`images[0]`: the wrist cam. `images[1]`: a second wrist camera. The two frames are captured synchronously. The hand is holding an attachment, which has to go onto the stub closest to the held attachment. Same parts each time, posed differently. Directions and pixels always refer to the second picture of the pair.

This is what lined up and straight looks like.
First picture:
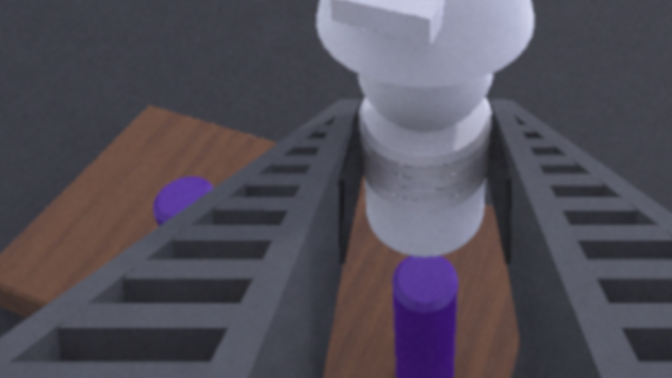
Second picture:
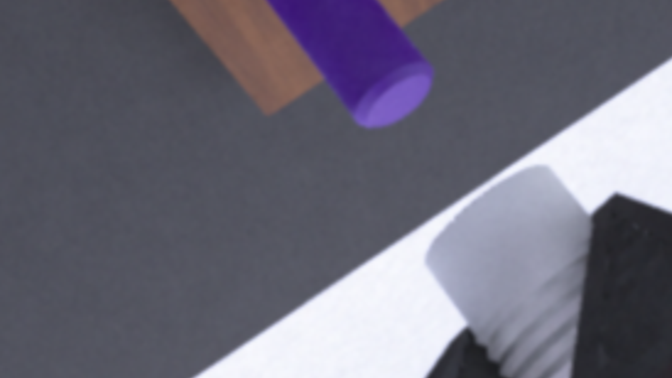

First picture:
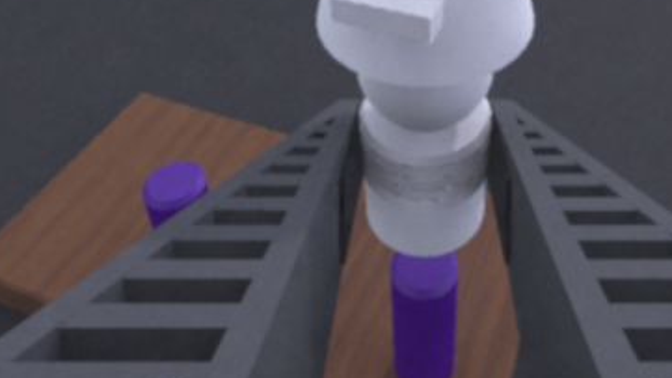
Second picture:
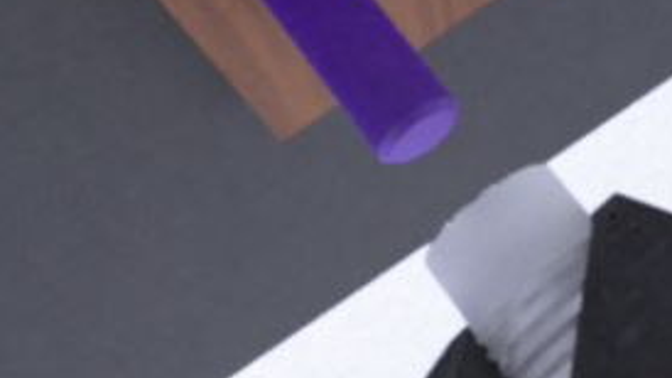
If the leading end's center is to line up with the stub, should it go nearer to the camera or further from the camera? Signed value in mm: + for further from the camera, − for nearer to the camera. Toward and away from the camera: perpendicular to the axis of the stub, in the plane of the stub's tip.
-2.4
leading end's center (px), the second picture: [488, 215]

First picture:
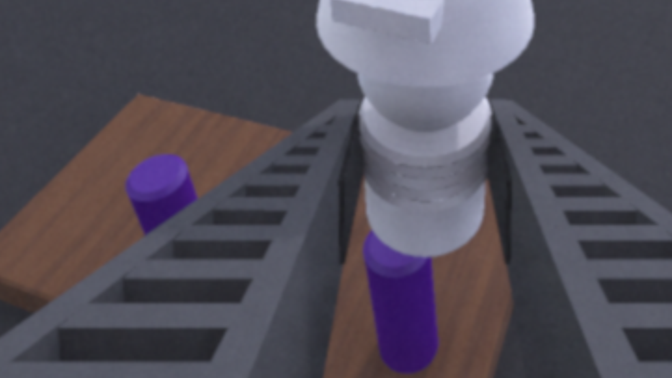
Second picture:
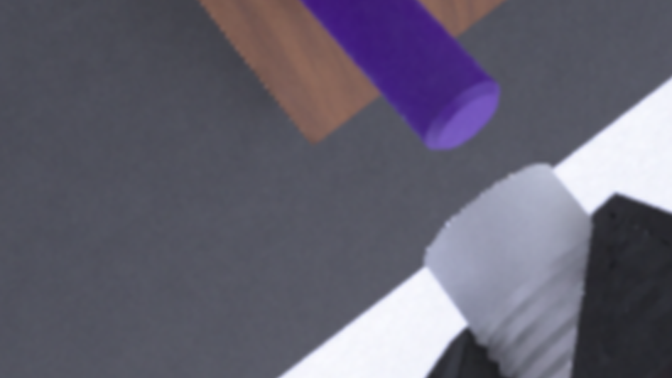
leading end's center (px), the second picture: [488, 215]

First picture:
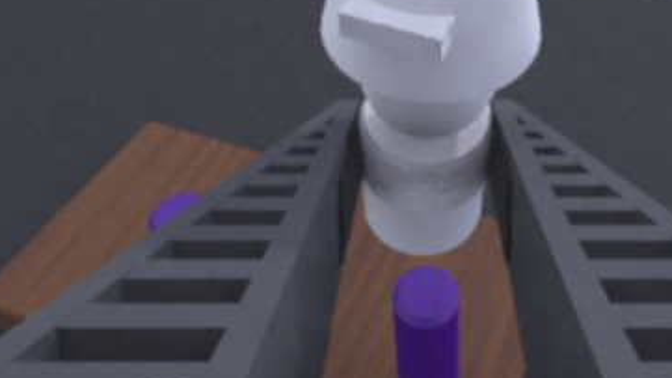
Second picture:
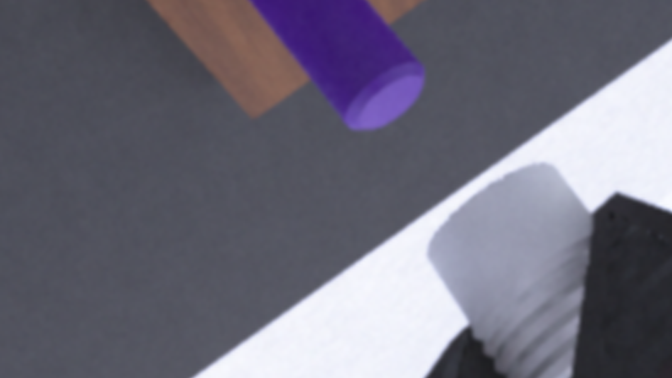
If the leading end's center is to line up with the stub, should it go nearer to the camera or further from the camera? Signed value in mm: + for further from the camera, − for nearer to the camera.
-4.7
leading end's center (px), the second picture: [492, 212]
